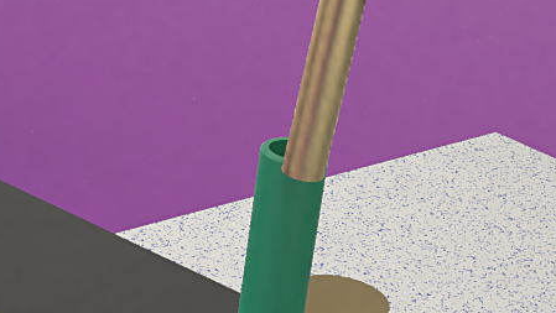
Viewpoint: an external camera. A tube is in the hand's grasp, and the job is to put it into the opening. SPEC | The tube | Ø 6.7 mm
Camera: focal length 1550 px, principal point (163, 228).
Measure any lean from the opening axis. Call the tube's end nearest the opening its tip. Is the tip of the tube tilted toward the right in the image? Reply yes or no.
no
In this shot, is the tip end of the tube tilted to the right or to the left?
It's tilted to the left.
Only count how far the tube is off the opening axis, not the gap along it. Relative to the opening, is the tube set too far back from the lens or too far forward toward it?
Too far forward toward the lens, 10.1 mm.
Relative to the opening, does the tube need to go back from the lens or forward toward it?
Back from the lens, 10.1 mm.
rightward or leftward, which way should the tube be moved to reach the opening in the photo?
leftward
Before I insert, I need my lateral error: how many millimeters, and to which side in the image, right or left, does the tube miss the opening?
1.7 mm, right
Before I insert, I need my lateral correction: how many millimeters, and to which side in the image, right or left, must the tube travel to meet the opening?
1.7 mm, left
